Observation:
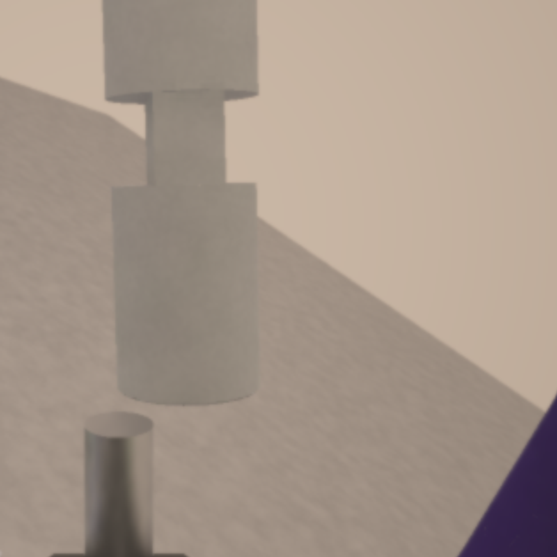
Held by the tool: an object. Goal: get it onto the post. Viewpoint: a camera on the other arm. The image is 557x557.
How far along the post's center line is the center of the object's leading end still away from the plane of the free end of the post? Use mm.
1 mm

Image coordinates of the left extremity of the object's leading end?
(117, 388)

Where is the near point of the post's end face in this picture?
(117, 437)

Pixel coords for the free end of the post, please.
(118, 424)

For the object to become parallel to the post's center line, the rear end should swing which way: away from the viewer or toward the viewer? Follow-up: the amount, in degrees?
4.6° toward

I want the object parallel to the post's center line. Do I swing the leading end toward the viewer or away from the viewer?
Away

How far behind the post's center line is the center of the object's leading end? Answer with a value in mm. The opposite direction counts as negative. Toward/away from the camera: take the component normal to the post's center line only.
10

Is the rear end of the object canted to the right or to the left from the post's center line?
Left

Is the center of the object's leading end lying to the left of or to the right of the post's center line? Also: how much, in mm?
8 mm right

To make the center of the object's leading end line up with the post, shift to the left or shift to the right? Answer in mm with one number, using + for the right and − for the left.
-8

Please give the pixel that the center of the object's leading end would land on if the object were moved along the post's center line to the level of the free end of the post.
(188, 393)

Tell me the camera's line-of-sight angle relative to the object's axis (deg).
75.8

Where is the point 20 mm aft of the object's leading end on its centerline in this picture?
(184, 223)

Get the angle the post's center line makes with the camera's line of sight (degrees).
68.8

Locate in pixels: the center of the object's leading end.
(188, 387)

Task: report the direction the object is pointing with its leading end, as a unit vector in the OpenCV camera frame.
[0.03, 1.00, 0.06]
